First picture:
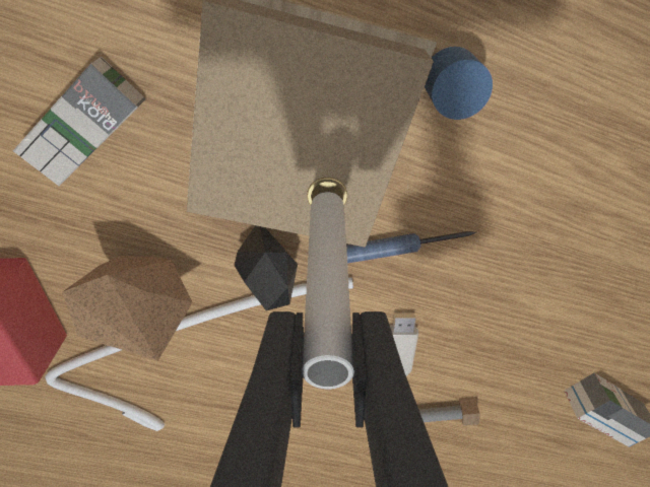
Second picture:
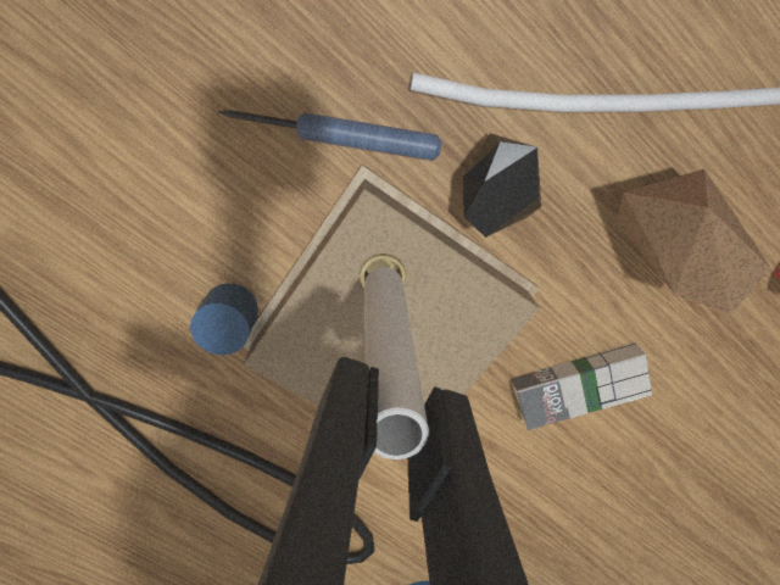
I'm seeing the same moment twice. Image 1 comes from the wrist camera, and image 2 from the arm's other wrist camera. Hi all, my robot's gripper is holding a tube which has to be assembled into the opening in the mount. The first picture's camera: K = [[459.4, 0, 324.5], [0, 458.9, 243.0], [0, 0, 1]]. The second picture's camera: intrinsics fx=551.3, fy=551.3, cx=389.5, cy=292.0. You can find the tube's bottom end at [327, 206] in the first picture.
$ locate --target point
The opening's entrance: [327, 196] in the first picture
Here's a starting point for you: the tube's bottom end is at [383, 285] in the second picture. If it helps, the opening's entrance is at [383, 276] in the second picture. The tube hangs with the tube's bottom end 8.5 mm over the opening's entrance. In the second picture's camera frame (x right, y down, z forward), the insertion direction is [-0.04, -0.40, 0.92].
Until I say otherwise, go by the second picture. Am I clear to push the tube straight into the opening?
Yes. It's lined up and straight, so slide it straight in.
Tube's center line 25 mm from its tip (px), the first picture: [327, 241]
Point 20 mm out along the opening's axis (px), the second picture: [384, 298]
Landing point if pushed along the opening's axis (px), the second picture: [382, 276]
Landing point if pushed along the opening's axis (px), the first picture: [327, 196]
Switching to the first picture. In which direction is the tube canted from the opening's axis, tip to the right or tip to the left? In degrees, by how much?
0°
